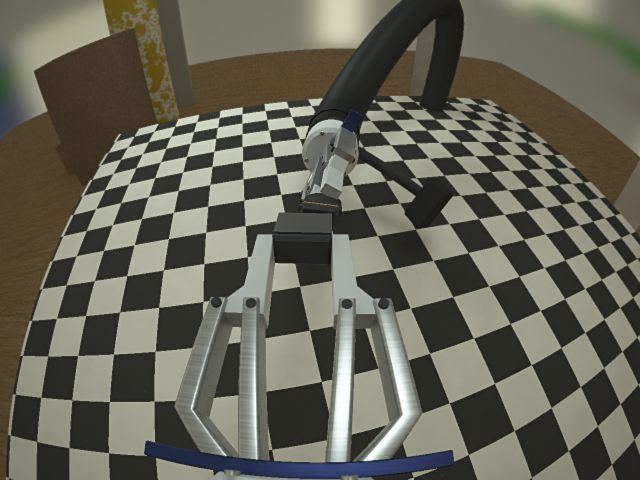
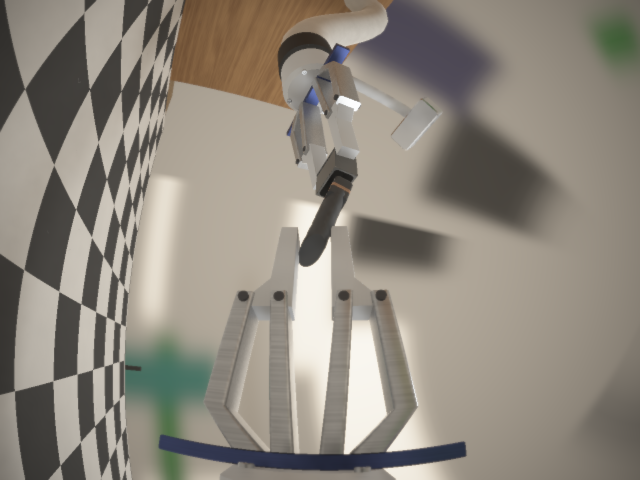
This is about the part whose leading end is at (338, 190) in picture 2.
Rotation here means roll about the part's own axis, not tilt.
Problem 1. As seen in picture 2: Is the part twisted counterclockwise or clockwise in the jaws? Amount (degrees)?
Clockwise, 24°
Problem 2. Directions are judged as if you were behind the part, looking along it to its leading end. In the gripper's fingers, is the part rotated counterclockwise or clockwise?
Clockwise
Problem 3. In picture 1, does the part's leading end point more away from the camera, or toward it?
Toward
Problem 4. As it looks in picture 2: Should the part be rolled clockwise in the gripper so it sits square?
No
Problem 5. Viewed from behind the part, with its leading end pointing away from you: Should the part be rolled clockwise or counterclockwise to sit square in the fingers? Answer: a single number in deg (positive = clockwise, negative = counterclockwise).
-24
